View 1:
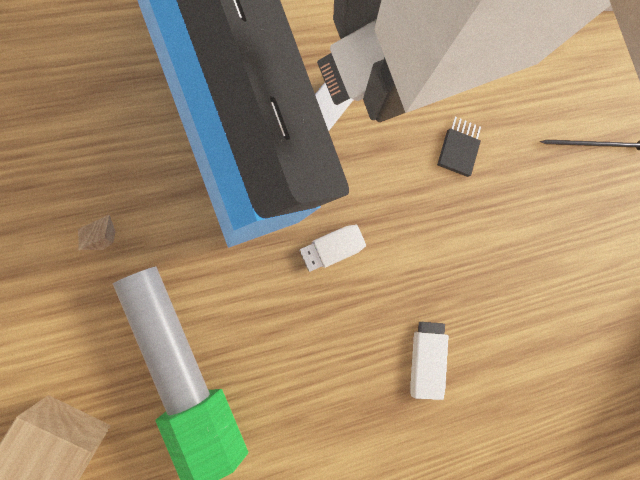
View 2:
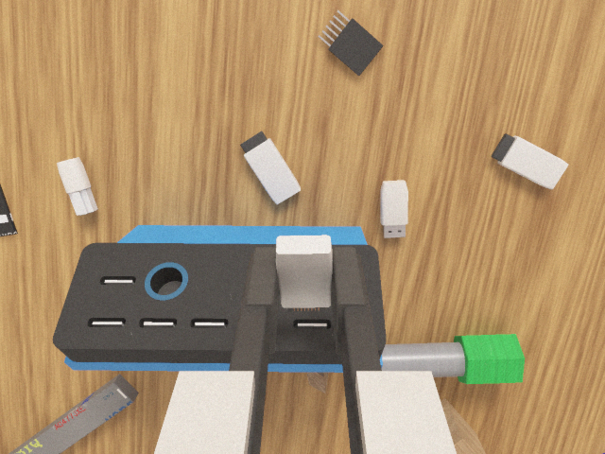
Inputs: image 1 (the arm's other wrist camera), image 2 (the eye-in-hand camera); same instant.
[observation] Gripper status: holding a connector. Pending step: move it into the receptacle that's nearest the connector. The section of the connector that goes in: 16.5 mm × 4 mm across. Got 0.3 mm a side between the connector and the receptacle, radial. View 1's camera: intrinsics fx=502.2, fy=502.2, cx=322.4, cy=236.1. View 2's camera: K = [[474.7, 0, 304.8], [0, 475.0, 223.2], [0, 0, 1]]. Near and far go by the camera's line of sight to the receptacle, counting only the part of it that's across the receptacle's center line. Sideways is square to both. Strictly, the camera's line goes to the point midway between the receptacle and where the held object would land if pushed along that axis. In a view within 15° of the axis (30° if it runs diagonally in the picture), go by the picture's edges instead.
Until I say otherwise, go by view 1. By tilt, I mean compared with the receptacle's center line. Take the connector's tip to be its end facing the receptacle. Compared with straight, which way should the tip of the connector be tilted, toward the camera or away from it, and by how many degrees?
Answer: Away from the camera, 2°
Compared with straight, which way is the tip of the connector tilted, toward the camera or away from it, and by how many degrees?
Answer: Toward the camera, 2°
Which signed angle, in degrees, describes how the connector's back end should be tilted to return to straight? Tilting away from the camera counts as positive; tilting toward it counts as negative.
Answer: -2°
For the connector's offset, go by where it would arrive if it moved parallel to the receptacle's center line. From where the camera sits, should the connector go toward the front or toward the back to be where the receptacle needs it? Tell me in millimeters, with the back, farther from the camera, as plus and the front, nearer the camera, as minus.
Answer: +2 mm
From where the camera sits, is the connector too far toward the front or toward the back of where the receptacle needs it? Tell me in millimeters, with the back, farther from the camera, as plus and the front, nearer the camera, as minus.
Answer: -2 mm
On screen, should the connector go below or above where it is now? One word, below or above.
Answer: below
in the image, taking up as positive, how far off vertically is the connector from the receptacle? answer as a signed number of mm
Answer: +3 mm
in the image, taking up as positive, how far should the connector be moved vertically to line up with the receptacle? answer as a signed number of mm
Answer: -3 mm
